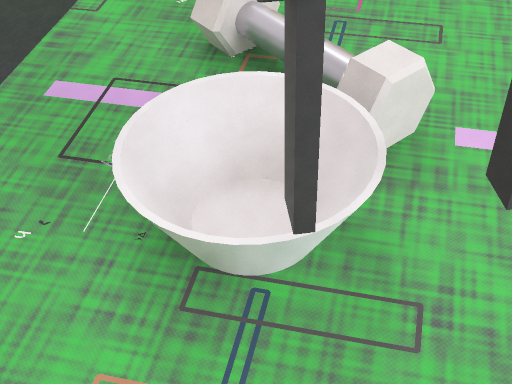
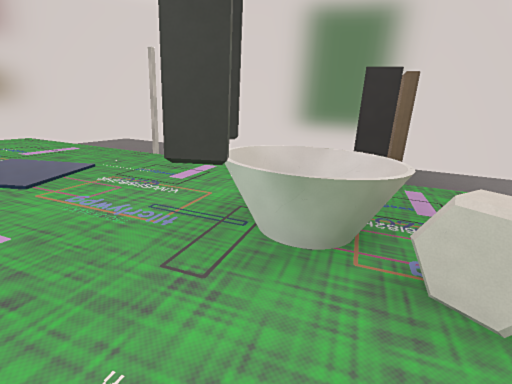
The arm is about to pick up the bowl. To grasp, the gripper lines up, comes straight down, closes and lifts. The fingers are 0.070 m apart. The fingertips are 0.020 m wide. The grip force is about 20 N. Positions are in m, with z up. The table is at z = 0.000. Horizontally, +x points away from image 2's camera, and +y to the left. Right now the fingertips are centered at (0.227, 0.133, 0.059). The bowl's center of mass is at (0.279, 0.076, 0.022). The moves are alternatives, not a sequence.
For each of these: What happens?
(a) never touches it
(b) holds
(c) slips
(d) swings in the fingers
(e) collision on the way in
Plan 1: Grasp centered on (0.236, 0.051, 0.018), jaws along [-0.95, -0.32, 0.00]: e
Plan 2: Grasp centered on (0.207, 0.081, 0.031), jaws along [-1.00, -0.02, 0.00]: d
